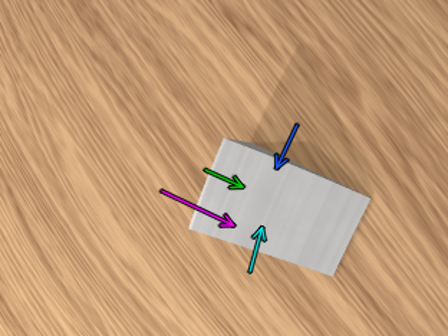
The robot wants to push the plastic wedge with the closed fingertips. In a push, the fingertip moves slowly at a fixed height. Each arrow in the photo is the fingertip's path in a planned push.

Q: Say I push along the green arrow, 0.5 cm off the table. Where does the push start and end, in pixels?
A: From (205, 169) to (242, 186)

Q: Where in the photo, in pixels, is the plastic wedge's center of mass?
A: (266, 201)

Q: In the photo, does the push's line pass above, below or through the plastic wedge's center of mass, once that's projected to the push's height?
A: Through it

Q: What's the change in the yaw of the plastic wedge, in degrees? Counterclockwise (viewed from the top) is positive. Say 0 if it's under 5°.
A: 0
